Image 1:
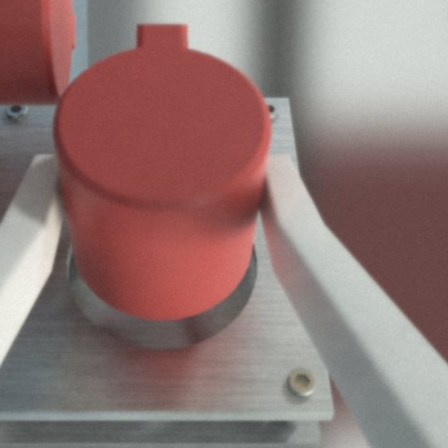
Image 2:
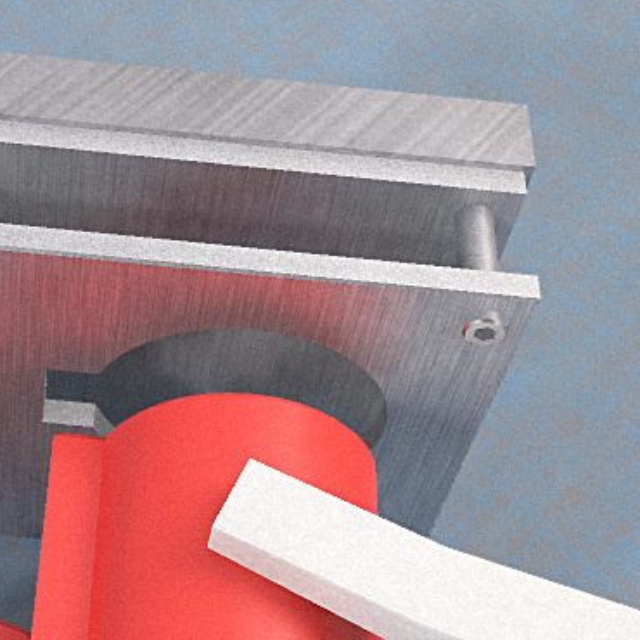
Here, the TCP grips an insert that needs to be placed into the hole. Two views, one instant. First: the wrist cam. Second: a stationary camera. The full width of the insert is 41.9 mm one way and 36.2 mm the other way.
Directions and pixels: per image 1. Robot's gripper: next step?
It's lined up and straight, so push it straight in.
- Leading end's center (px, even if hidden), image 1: (161, 241)
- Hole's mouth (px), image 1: (162, 259)
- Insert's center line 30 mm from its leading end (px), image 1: (162, 148)
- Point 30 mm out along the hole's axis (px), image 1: (162, 173)
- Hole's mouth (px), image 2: (236, 414)
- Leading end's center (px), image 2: (235, 463)
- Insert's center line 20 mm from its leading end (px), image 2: (232, 608)
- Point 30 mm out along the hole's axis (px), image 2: (231, 628)
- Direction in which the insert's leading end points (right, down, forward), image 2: [0.06, -0.75, 0.66]
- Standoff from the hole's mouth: 7.4 mm
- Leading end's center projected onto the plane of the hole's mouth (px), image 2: (236, 414)
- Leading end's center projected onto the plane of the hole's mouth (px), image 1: (161, 259)
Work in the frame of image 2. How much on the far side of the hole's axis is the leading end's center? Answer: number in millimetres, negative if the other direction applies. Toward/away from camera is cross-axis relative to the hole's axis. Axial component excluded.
0.0
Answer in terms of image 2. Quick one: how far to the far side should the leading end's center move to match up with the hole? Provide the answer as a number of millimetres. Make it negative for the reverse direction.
0.0
